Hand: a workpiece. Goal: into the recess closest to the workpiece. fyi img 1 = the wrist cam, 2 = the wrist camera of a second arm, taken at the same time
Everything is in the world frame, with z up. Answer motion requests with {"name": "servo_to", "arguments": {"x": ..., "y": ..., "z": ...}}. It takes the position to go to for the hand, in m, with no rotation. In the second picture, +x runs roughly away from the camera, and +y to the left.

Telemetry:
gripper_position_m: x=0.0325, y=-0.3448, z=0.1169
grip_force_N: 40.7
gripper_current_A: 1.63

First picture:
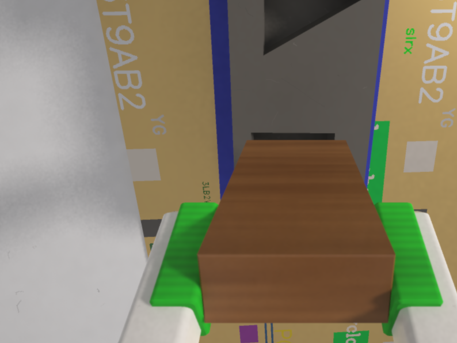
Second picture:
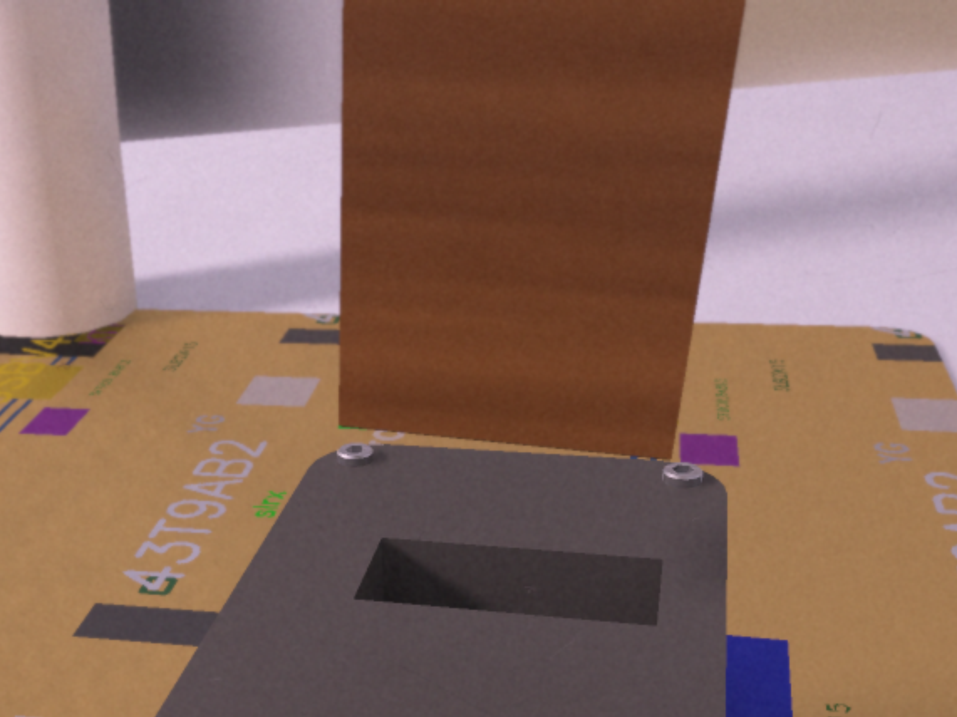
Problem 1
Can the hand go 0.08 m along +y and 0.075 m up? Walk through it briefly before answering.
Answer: Now at x=0.0325, y=-0.3448, z=0.1169
Move by x=0.0000, y=0.0800, z=0.0750
x: 0.0325 + 0.0000 = 0.0325
y: -0.3448 + 0.0800 = -0.2648
z: 0.1169 + 0.0750 = 0.1919
Answer: {"name": "servo_to", "arguments": {"x": 0.0325, "y": -0.2648, "z": 0.1919}}
